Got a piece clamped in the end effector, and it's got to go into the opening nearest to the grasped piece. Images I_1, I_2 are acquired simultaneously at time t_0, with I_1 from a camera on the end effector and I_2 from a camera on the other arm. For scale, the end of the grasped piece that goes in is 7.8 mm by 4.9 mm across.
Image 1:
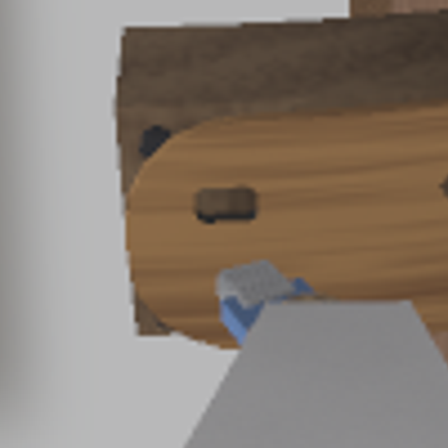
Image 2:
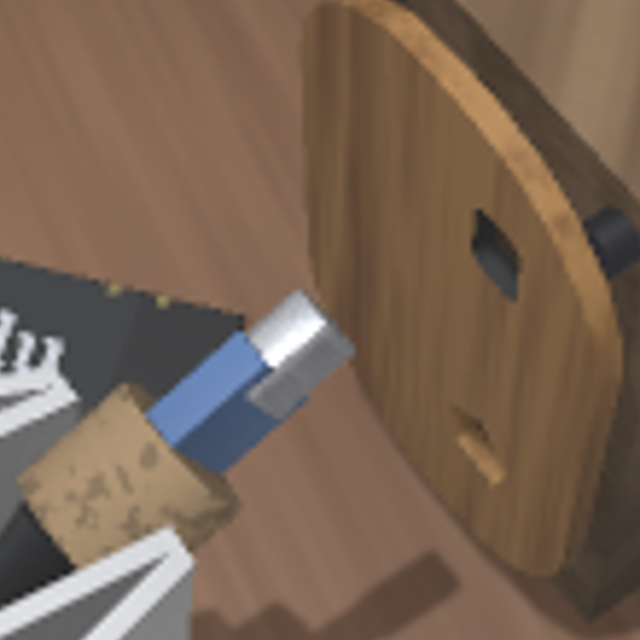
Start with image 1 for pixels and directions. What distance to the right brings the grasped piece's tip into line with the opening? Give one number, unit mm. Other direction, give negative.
-1.2
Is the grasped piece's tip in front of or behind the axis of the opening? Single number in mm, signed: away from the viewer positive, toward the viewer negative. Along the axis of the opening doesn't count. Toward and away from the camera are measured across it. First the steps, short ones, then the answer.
Image 1: leading end at (243, 279), opening at (226, 205)
Image 2: leading end at (328, 319), opening at (495, 255)
Let g be the gap along the axis, d the offset away from image 1's camera, and s the offset to the right in image 1
s ≈ 1.2 mm
In image 1 it looks 10.4 mm out along the axis: 0.52 g + 0.85 d - 0.01 s = 10.4
In image 2 it looks 14.0 mm out along the axis: 0.94 g + 0.15 d + 0.31 s = 14.0
Solving: g = 13.9 mm, d = 3.7 mm
=> +3.7
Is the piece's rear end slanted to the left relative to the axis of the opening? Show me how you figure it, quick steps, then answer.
Leading end at (243, 279)
10 mm back along its center line: (277, 317)
If it were straight, that would be at (249, 323)
The difference has a component of 28.6 px to the right
At about 8.14 px/mm, that's 28.6 / 8.14 = 3.5 mm
Its rear end leans asin(3.5 / 10) = 20° that way, so its leading end points to the left
=> no
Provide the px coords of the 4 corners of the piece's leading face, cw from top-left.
(215, 271), (270, 257), (271, 286), (217, 300)
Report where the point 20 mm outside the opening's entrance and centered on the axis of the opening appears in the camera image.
(234, 283)
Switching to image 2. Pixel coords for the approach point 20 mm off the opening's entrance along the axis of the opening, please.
(291, 384)
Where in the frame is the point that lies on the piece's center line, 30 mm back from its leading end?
(51, 562)
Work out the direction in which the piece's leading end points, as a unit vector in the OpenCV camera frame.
[0.75, -0.66, 0.00]
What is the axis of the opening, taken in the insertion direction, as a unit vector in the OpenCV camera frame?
[0.79, -0.51, 0.33]
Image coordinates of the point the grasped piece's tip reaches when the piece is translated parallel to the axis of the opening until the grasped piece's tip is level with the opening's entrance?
(467, 232)
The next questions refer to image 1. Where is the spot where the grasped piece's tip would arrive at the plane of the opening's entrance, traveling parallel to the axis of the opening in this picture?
(237, 225)
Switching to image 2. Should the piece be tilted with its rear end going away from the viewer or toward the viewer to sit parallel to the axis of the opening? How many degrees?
toward, 19 degrees
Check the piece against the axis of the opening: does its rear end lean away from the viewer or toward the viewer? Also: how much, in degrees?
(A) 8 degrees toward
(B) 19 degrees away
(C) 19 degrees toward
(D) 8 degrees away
B
